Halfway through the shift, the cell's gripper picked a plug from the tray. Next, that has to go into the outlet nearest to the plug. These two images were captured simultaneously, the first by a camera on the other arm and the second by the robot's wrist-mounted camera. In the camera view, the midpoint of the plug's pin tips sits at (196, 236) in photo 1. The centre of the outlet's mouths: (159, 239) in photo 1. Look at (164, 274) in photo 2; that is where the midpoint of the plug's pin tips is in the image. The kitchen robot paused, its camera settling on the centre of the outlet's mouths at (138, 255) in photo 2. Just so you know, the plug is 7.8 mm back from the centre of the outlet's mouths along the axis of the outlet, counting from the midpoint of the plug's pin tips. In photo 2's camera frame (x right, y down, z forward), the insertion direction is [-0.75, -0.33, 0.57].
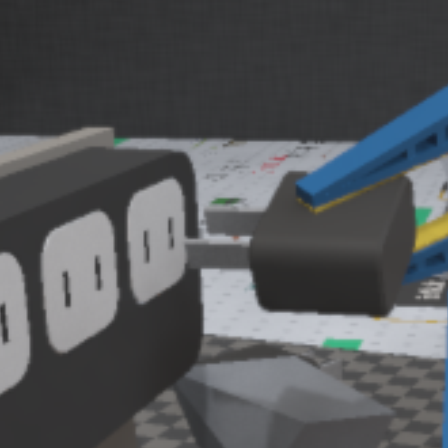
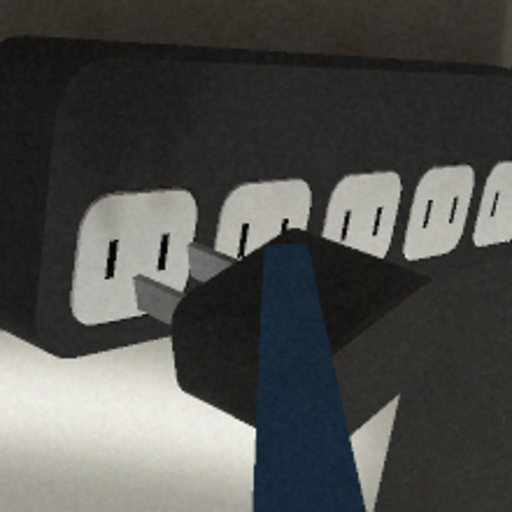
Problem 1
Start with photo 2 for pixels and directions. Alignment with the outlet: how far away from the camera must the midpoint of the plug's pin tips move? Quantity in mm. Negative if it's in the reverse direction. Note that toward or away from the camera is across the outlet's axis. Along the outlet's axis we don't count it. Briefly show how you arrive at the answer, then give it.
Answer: Photo 2: tip at (164, 274), outlet at (138, 255)
Photo 1: tip at (196, 236), outlet at (159, 239)
Let g be the gap along the axis, d the offset away from photo 2's camera, and s the offset downward in photo 2
s ≈ 1.3 mm
In photo 2 it looks 5.2 mm out along the axis: 0.75 g + 0.66 d = 5.2
In photo 1 it looks 7.7 mm out along the axis: 0.92 g - 0.4 d + 0.05 s = 7.7
Solving: g = 7.8 mm, d = -1.0 mm
Answer: 1.0
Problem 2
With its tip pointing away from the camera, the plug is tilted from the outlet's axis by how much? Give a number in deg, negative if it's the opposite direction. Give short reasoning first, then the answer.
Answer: Tip at (164, 274)
30 mm back along its center line: (302, 334)
If it were straight, that would be at (304, 332)
The difference has a component of 1.0 px closer to the camera
At about 3.43 px/mm, that's 1.0 / 3.43 = 0.3 mm
Its rear end leans asin(0.3 / 30) = 1° that way, so its tip points farther from the camera
Answer: 1
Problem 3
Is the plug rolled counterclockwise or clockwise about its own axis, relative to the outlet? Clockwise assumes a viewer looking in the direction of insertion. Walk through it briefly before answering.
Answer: Across its tip, its midline runs from (162, 258) to (166, 290)
Matched to the outlet, that would run from (166, 256) to (161, 292)
So it's rolled about 20° counterclockwise
Answer: Counterclockwise
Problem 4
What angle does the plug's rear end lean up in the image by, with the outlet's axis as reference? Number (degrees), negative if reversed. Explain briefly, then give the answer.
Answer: Tip at (164, 274)
30 mm back along its center line: (302, 334)
If it were straight, that would be at (304, 332)
The difference has a component of 2.9 px down in the image
At about 6.55 px/mm, that's 2.9 / 6.55 = 0.4 mm
Its rear end leans asin(0.4 / 30) = 1° that way, so its tip points up in the image
Answer: -1
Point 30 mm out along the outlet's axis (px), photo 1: (294, 247)
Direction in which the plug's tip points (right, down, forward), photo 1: [-0.98, -0.06, 0.21]
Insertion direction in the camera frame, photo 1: [-0.97, -0.08, 0.22]
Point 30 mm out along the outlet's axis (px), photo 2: (271, 309)
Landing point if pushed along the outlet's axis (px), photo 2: (131, 261)
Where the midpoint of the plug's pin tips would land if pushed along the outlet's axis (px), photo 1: (161, 234)
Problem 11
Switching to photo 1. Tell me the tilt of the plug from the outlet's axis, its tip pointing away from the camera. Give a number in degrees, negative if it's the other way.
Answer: -1
